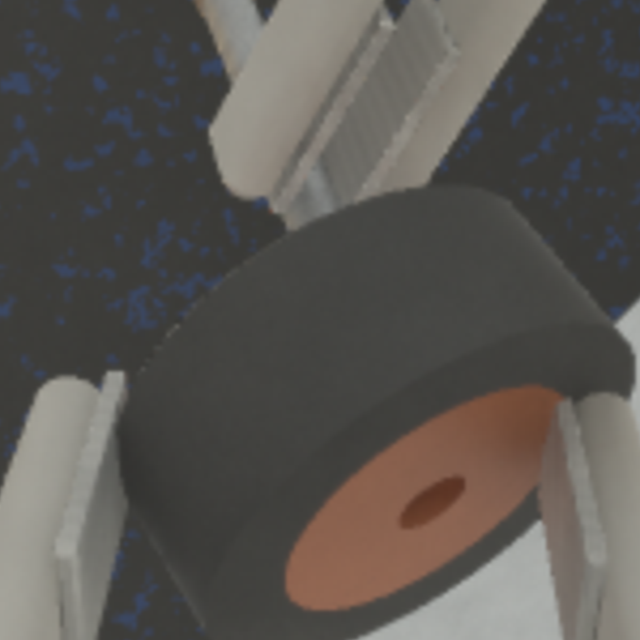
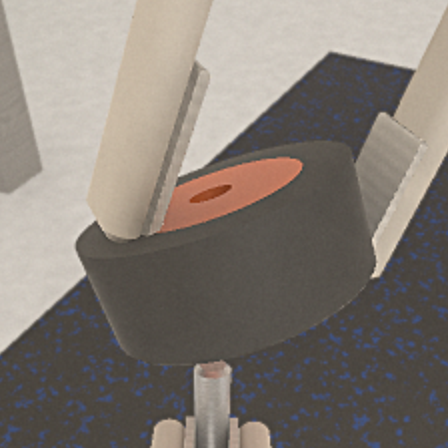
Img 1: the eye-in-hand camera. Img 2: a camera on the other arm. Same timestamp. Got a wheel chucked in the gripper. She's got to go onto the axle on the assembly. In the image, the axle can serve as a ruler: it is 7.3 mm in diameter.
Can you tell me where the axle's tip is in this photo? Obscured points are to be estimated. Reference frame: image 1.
[343, 284]
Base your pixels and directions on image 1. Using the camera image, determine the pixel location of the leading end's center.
[331, 360]
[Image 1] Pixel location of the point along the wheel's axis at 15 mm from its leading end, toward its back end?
[406, 466]
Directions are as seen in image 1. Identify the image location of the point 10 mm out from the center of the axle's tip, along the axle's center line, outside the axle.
[366, 340]
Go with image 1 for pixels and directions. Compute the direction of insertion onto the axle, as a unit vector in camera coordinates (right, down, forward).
[-0.32, -0.64, 0.70]
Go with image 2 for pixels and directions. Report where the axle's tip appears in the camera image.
[212, 364]
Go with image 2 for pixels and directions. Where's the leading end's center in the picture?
[245, 295]
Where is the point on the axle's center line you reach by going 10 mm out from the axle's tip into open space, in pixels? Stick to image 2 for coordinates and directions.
[213, 319]
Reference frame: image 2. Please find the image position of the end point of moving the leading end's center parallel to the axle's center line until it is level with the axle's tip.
[242, 365]
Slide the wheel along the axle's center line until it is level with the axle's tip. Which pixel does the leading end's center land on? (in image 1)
[297, 272]
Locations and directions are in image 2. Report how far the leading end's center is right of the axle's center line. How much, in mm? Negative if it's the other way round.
6.0
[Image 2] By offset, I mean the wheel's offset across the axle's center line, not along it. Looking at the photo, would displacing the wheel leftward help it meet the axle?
Yes
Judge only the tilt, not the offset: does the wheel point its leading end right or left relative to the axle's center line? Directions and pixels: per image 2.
Right
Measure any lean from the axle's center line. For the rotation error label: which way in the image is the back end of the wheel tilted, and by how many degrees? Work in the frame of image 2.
Left, 20°
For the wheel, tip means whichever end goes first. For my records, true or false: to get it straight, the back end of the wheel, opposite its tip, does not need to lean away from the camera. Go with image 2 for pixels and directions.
True
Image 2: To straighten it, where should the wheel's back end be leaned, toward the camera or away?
It should be leaned toward the camera.
